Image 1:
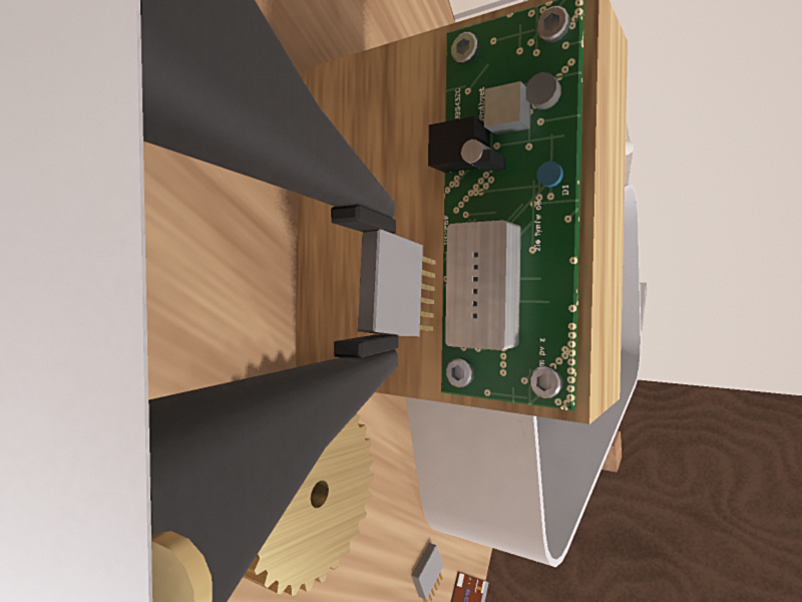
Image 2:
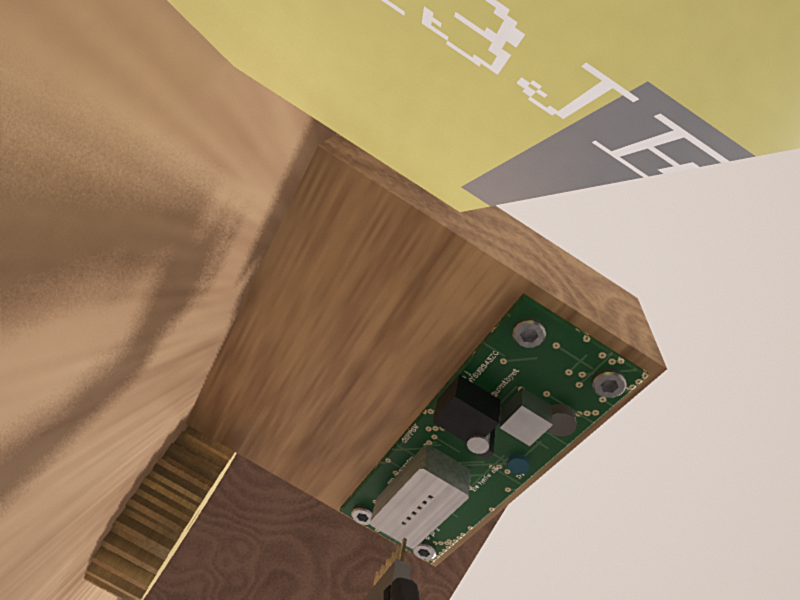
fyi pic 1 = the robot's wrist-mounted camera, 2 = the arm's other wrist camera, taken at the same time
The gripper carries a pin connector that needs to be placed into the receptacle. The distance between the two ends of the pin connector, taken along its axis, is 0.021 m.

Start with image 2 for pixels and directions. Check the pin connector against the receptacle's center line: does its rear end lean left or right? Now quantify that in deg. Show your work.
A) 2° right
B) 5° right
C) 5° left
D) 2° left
Tip at (391, 556)
10 mm back along its center line: (383, 596)
If it were straight, that would be at (380, 599)
The difference has a component of 2.0 px right
At about 4.89 px/mm, that's 2.0 / 4.89 = 0.4 mm
Its rear end leans asin(0.4 / 10) = 2° that way, so its tip points left
=> A
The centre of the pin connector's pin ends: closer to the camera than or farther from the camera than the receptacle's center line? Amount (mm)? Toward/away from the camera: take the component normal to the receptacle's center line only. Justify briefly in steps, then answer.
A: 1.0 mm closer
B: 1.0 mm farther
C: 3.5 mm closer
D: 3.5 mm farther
Image 2: tip at (391, 556), receptacle at (416, 510)
Image 1: tip at (432, 295), receptacle at (475, 285)
Let g be the gap along the axis, d the offset away from image 2's camera, and s the offset to the right in image 2
s ≈ -3.5 mm
In image 2 it looks 10.5 mm out along the axis: 0.78 g + 0.63 d + 0.01 s = 10.5
In image 1 it looks 2.3 mm across the axis (down is positive): 0.92 d - 0.4 s = 2.3
Solving: g = 12.7 mm, d = 1.0 mm
=> B
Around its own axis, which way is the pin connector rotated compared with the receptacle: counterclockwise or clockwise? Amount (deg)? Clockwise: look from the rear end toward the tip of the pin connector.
counterclockwise, 2°
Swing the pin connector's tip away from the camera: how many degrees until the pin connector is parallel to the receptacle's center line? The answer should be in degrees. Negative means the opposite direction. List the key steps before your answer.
Tip at (391, 556)
10 mm back along its center line: (383, 596)
If it were straight, that would be at (380, 599)
The difference has a component of 3.1 px closer to the camera
At about 2.82 px/mm, that's 3.1 / 2.82 = 1.1 mm
Its rear end leans asin(1.1 / 10) = 6° that way, so its tip points farther from the camera
=> -6
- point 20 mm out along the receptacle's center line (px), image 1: (426, 283)
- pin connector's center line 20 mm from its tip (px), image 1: (370, 280)
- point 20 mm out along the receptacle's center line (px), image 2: (400, 588)
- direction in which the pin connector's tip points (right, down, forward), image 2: [0.15, -0.38, 0.91]
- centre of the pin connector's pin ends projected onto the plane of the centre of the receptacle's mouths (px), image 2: (402, 509)
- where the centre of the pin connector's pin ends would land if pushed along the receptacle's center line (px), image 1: (462, 295)
